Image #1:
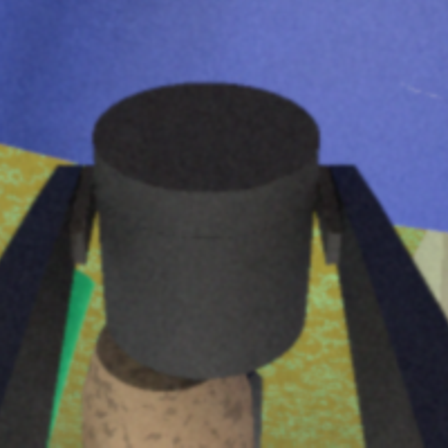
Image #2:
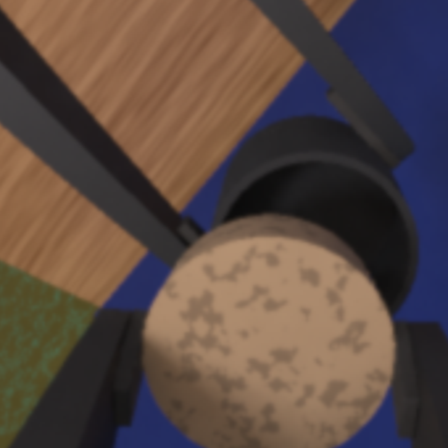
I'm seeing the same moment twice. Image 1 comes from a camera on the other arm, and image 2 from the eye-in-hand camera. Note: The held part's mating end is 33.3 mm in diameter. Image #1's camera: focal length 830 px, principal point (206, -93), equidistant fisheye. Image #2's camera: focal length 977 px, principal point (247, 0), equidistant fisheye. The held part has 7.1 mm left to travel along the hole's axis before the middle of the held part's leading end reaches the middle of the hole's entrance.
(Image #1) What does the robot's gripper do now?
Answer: Shift the held part 7.7 mm to the right and 2.1 mm away from the viewer. Then guide it straight in.
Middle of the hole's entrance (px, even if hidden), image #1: (205, 308)
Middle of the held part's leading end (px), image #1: (164, 344)
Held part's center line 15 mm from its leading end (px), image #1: (166, 396)
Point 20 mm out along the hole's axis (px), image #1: (205, 382)
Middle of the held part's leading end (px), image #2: (271, 287)
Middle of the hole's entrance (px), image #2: (313, 255)
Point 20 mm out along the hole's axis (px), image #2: (317, 294)
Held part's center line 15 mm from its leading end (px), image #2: (269, 319)
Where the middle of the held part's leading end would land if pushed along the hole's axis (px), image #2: (271, 274)
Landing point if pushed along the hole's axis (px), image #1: (163, 316)
